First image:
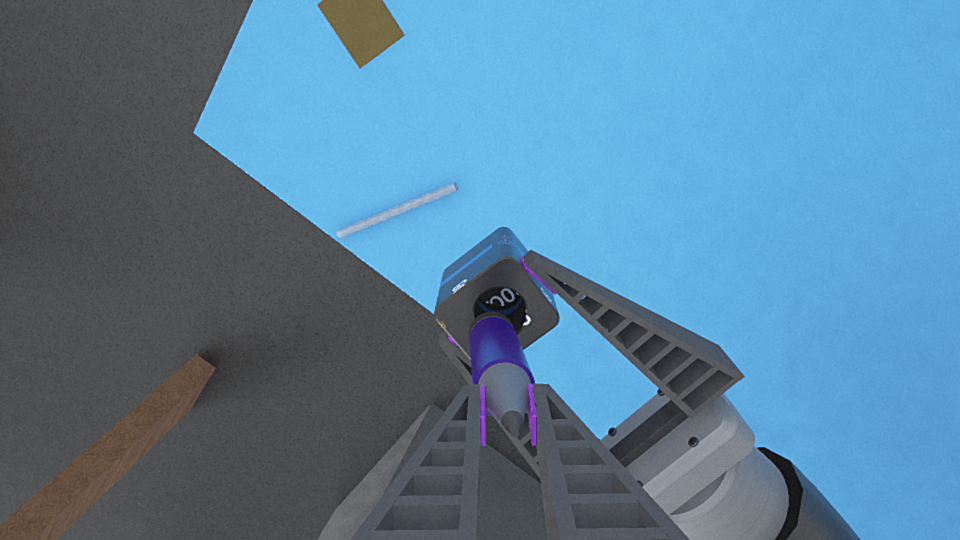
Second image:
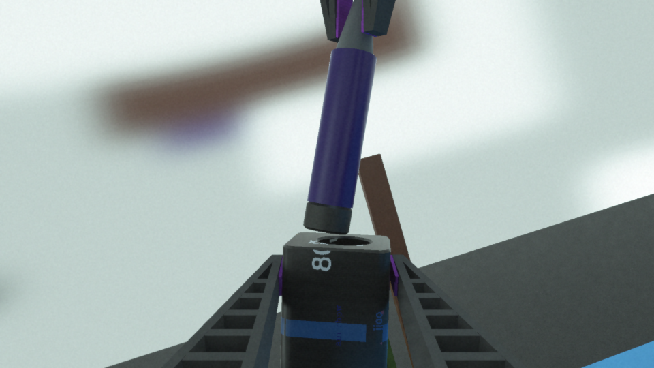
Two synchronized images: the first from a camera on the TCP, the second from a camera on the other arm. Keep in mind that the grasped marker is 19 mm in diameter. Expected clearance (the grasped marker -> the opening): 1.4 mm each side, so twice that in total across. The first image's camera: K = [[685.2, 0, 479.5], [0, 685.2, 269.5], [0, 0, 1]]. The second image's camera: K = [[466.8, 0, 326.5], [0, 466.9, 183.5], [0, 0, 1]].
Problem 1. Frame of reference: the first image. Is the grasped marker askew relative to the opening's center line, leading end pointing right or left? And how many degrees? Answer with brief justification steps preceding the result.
Leading end at (491, 334)
50 mm back along its center line: (499, 367)
If it were straight, that would be at (492, 387)
The difference has a component of 7.8 px right
At about 2.97 px/mm, that's 7.8 / 2.97 = 2.6 mm
Its tail end leans asin(2.6 / 50) = 3° that way, so its leading end points left
=> left, 3°
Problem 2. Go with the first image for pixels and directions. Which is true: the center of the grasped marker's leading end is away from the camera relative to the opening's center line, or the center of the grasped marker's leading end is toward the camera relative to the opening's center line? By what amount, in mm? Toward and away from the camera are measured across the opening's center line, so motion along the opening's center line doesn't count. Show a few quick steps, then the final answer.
The first image: leading end at (491, 334), opening at (500, 313)
The second image: leading end at (325, 231), opening at (344, 240)
Let g be the gap along the axis, d the offset away from the first image's camera, and s the offset to the right in the first image
s ≈ -4.0 mm
In the first image it looks 8.2 mm out along the axis: 0.33 g + 0.94 d + 0.02 s = 8.2
In the second image it looks 3.5 mm out along the axis: 0.99 g - 0.13 d - 0.11 s = 3.5
Solving: g = 4.1 mm, d = 7.4 mm
=> away, 7.4 mm
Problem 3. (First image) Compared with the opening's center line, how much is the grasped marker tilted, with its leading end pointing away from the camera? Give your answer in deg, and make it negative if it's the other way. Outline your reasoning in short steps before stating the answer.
If it were straight, the grasped marker would be seen about 21° from end-on
It's seen about 13° from end-on
Its tail end leans 21 - 13 = 8° toward the camera, so its leading end points away from the camera
=> 8
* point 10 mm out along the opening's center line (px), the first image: (500, 321)
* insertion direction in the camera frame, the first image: [0.01, -0.27, 0.96]
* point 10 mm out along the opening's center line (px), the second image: (345, 216)
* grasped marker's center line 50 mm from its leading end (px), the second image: (345, 110)
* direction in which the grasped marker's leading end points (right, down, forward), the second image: [-0.16, 0.99, -0.02]
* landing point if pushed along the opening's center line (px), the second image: (325, 241)
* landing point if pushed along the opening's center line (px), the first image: (491, 330)
